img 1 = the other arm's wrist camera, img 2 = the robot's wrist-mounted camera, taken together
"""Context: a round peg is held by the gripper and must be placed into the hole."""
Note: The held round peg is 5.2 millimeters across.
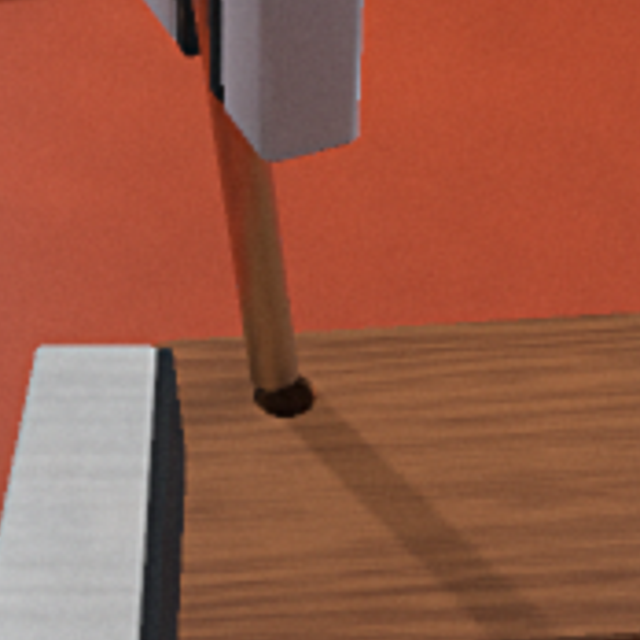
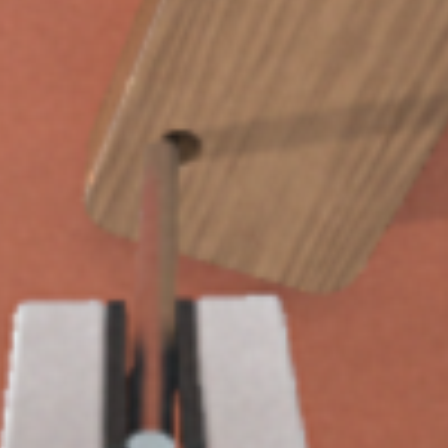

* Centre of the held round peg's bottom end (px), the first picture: (274, 372)
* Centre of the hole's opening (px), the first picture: (285, 395)
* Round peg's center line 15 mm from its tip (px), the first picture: (258, 262)
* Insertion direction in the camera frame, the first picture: [0.02, 0.72, 0.69]
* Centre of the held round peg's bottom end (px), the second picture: (161, 155)
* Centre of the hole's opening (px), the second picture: (179, 149)
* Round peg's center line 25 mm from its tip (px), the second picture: (157, 269)
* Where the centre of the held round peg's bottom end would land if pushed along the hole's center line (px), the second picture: (161, 150)
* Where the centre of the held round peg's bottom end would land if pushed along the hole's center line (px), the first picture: (274, 381)
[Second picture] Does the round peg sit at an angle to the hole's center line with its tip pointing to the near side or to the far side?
Near side
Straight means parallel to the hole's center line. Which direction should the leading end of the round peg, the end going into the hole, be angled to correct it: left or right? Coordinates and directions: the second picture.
left
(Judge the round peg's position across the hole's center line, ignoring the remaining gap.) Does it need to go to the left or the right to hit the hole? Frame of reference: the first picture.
right
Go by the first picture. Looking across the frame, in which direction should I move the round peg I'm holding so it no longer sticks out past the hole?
To the right.
